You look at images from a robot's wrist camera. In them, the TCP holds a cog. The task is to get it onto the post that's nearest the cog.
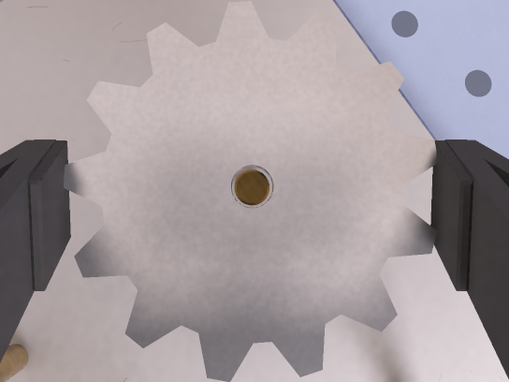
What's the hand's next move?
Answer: It's lined up and straight, so push it straight on.

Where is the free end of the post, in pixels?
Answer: (252, 187)

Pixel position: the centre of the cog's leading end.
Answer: (252, 187)

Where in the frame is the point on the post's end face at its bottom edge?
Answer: (252, 205)

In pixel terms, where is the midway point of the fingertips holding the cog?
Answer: (250, 188)

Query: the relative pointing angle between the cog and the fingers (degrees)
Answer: 20 degrees

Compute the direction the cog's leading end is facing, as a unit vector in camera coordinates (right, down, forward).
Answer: [0.00, 0.15, 0.99]

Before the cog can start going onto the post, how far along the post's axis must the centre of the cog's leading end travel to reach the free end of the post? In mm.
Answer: Unclear from nearly end-on: about 0 to 11 mm. A look from the side would help.

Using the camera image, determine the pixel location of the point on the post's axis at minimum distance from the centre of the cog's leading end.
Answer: (252, 186)

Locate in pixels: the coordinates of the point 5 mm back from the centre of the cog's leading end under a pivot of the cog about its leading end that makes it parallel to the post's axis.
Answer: (252, 186)

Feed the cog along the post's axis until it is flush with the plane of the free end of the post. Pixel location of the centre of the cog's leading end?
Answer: (252, 187)

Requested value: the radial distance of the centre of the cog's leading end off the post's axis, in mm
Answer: 0.0 mm
